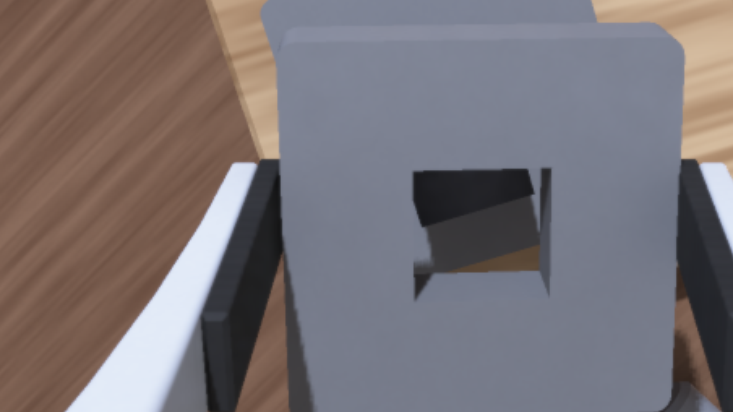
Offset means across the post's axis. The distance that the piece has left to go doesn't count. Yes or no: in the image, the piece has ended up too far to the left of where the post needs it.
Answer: No
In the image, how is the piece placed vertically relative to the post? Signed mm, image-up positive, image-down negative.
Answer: -5.1 mm
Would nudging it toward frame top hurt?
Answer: No
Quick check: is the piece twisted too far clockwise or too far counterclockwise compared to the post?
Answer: clockwise
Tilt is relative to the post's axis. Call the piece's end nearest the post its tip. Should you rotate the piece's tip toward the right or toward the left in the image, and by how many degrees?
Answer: Toward the right, 3.0°
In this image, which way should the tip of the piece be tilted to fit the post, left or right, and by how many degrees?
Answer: Right, 3.0 degrees
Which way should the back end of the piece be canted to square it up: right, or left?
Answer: It should be canted left.
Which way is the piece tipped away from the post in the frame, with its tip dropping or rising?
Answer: rising
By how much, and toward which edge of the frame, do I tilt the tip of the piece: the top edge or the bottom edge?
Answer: 3.1° toward the bottom edge
